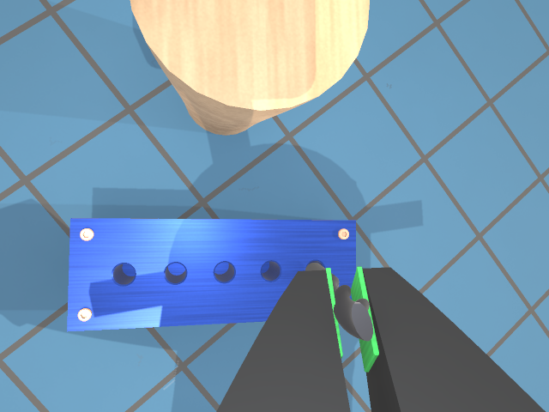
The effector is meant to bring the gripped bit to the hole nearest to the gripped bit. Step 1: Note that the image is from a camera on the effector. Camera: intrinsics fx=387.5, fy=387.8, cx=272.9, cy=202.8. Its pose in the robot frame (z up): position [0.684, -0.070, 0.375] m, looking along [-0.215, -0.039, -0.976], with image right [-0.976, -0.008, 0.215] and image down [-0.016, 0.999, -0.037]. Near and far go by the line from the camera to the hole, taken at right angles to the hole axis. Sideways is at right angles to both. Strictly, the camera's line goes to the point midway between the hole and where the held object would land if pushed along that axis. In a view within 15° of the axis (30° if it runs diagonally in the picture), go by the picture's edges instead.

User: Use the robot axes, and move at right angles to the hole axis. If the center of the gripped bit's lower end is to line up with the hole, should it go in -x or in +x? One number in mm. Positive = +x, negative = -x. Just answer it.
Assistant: -1.2
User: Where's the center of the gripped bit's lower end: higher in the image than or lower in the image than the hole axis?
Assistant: lower
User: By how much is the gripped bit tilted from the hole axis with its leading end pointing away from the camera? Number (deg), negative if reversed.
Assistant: 12.3
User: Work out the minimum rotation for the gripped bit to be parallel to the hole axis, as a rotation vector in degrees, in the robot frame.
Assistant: [-2, -13, 0]
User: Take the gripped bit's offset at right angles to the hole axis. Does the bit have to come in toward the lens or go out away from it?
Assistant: out
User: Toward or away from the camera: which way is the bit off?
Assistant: Toward the camera
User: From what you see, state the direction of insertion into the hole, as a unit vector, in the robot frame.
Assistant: [0.00, 0.00, -1.00]
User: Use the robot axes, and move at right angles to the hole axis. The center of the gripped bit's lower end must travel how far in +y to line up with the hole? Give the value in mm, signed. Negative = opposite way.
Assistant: -0.2
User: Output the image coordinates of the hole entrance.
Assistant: (315, 270)
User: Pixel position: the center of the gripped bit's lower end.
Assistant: (314, 271)
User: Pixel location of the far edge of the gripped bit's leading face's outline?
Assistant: (321, 274)
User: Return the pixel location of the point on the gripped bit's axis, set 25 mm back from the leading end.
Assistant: (322, 280)
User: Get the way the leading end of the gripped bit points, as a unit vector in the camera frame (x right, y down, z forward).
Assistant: [0.00, 0.07, 1.00]
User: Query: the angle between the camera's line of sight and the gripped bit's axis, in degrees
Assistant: 8.4 deg
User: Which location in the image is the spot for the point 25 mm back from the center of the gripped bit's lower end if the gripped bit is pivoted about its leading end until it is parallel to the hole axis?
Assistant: (339, 282)
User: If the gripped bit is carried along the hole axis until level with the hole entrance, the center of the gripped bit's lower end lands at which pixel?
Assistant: (312, 270)
